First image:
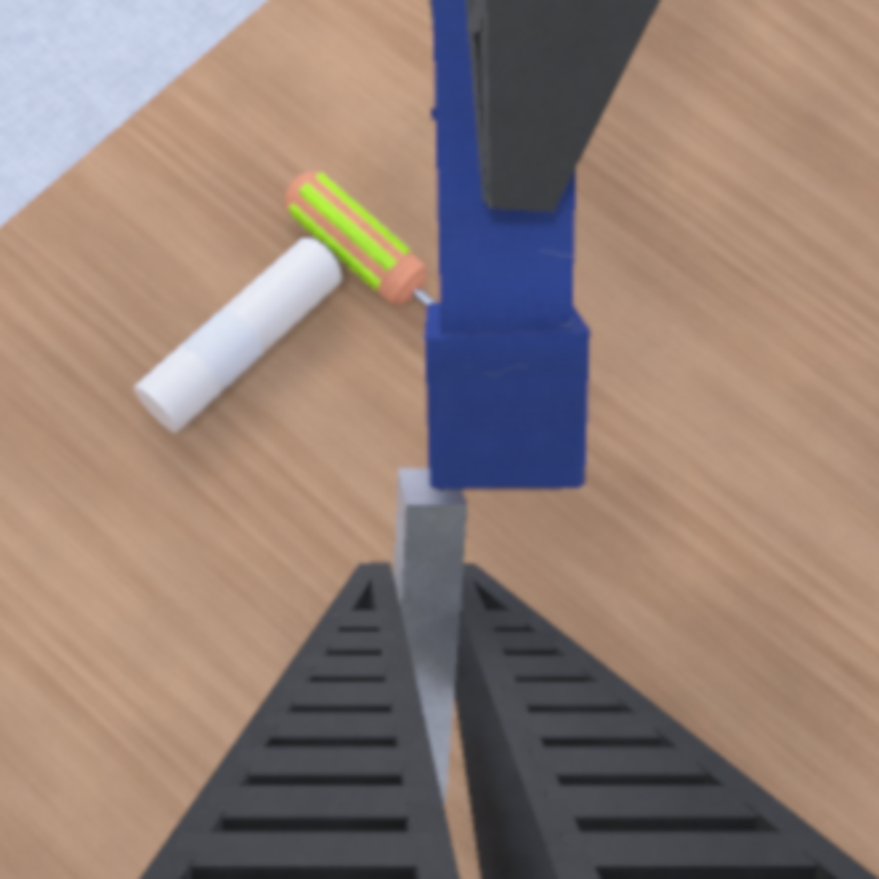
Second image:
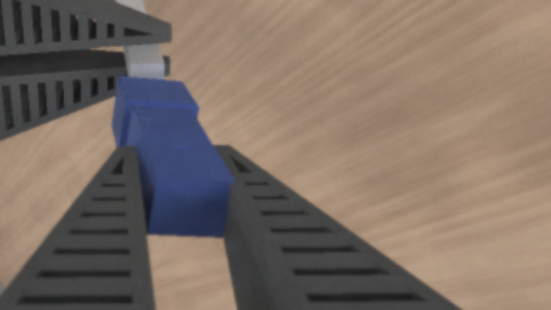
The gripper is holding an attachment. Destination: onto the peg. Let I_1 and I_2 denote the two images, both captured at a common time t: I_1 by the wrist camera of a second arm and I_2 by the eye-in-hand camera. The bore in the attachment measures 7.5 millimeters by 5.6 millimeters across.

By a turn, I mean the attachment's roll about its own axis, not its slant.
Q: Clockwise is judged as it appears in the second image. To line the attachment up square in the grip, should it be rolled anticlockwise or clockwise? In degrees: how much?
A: 8 degrees anticlockwise
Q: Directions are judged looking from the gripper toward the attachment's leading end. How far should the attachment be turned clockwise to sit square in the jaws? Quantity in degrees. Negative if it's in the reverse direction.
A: -8
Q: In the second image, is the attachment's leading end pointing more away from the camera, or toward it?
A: away
